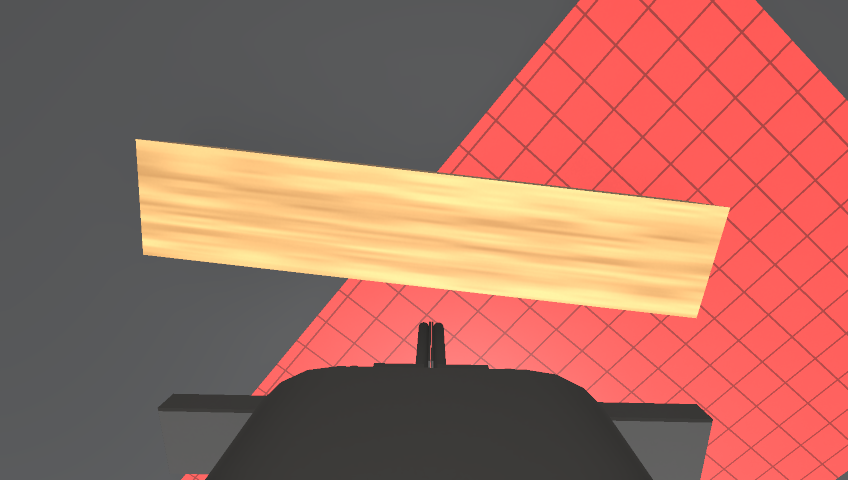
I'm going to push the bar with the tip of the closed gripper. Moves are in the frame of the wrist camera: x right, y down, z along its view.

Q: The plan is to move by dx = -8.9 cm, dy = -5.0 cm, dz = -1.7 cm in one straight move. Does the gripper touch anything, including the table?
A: Yes

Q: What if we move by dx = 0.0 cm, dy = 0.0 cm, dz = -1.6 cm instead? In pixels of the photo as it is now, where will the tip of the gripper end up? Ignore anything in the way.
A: [430, 347]

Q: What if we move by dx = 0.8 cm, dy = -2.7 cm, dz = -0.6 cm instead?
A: [453, 264]

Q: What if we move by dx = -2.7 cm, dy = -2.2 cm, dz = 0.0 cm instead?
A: [360, 277]

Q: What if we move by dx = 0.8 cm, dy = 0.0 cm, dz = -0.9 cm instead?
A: [454, 341]
